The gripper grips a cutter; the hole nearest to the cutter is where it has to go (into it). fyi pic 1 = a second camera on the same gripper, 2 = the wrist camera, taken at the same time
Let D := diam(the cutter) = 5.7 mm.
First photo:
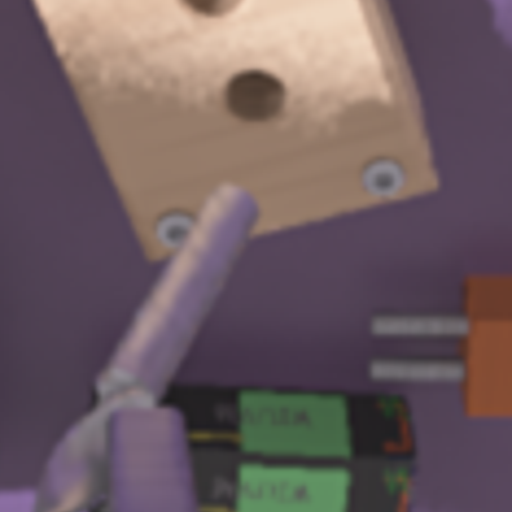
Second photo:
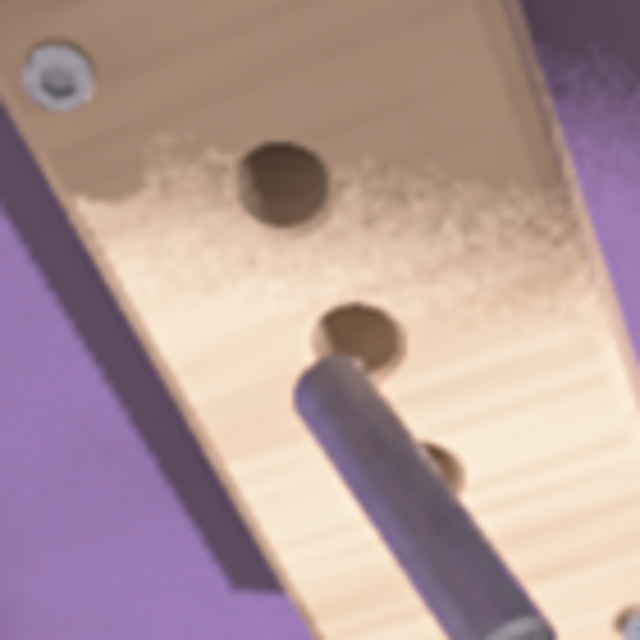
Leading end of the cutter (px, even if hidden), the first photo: (235,204)
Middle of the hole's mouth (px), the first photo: (255,99)
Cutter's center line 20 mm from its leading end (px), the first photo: (164,327)
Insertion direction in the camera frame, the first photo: [0.05, -0.43, 0.90]
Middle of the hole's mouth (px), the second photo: (281,190)
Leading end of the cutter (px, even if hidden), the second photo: (326,385)
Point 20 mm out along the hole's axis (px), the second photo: (282,347)
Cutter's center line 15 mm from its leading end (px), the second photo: (415,512)
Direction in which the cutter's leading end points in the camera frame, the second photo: [-0.41, -0.68, 0.61]
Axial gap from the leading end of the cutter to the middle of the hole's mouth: 22.0 mm
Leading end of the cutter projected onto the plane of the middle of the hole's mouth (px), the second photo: (321,210)
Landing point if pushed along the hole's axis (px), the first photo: (230,86)
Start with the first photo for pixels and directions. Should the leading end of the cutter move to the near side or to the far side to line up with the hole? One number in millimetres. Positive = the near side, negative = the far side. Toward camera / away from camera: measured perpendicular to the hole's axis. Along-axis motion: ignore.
-2.0
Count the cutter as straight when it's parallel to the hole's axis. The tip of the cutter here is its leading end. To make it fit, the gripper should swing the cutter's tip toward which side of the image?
Left
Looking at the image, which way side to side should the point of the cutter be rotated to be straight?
Left
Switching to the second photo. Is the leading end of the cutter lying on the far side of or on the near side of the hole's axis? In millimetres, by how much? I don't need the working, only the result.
1.7 mm to the far side
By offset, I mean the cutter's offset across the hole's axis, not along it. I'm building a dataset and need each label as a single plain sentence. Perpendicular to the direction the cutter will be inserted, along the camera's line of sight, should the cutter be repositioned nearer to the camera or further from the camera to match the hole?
It should be repositioned nearer to the camera.
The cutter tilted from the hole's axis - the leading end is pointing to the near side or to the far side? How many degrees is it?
2.1 deg to the far side
